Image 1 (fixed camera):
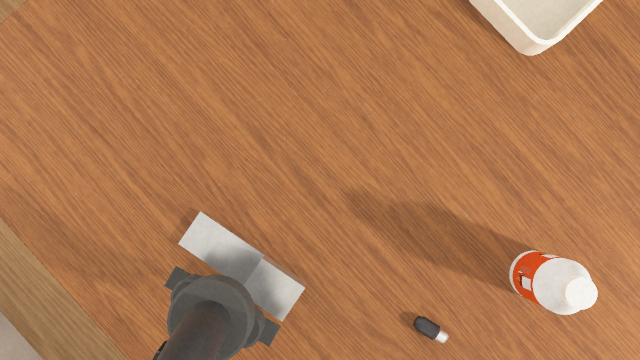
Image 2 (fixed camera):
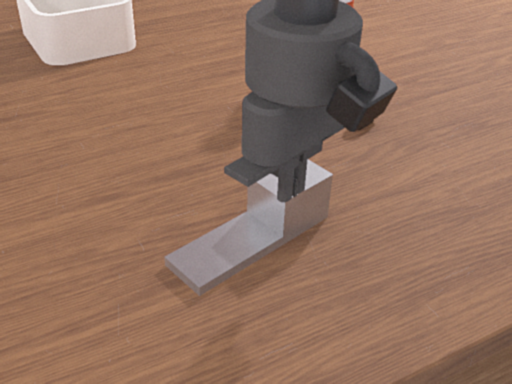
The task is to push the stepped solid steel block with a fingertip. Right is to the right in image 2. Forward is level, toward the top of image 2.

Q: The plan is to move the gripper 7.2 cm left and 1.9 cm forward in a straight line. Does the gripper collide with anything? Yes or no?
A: No
